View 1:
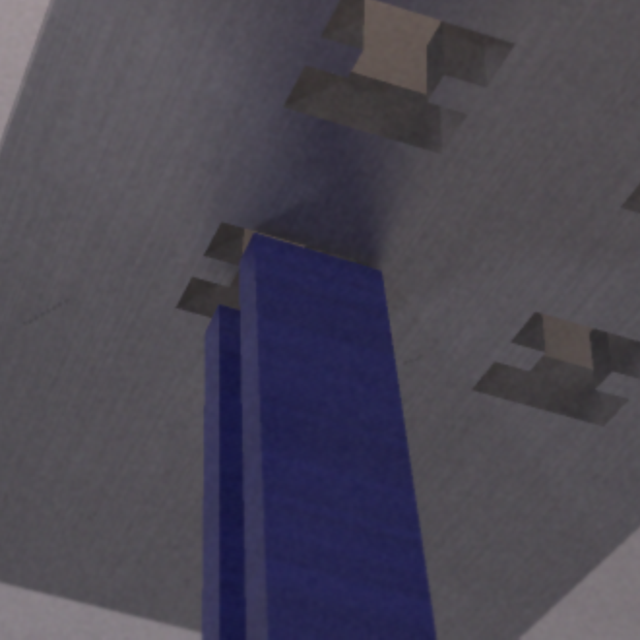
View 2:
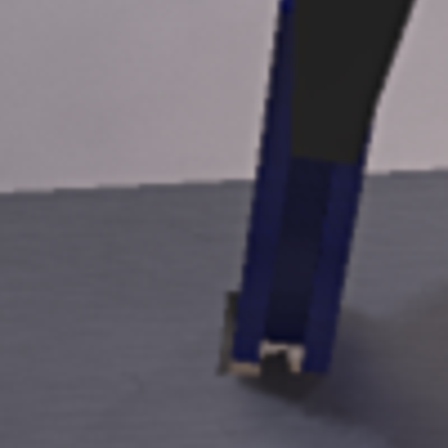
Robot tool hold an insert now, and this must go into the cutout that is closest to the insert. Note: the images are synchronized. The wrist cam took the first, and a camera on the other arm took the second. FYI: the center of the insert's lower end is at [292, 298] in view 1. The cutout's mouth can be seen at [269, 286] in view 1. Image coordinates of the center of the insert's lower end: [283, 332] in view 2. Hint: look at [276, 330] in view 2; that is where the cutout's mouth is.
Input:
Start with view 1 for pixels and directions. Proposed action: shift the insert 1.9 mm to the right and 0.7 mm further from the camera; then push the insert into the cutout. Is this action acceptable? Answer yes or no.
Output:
No. That move goes the wrong way. Tilt the insert's rear end 5° to the left and 13° further from the camera, pivoting on its tip. Turn it 2° anticlockwise, as seen from its rear end. Shift the insert 1.9 mm to the left and 0.7 mm further from the camera. Then push it straight in.
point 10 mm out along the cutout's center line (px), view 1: [261, 390]
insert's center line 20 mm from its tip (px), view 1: [304, 489]
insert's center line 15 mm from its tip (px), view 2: [297, 248]
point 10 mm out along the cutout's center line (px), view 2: [263, 273]
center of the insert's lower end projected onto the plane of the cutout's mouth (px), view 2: [285, 340]
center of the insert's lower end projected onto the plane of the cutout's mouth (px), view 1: [293, 283]

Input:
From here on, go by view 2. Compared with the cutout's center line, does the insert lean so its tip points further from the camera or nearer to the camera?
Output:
further
